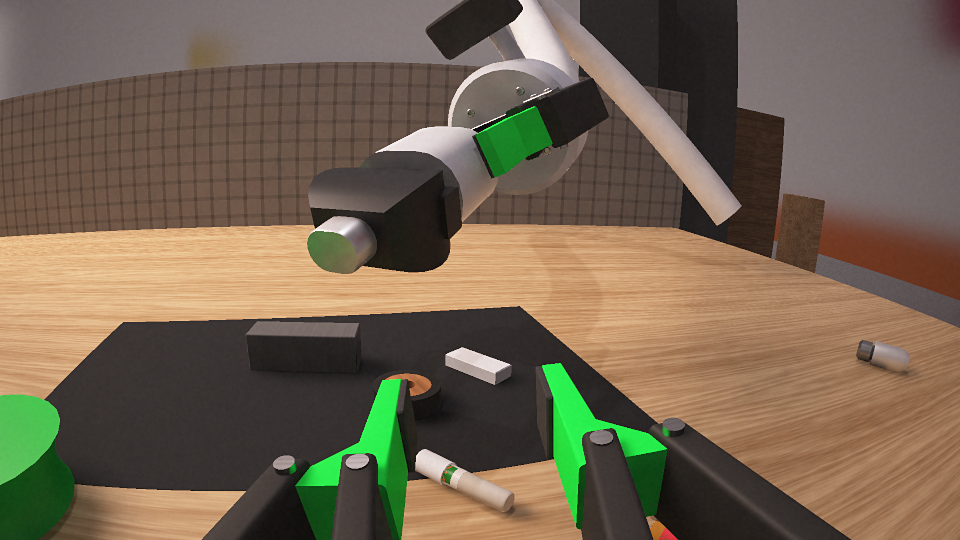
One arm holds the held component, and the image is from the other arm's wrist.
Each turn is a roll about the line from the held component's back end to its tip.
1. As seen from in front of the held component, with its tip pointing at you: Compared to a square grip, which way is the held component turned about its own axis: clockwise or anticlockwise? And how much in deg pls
23 degrees clockwise
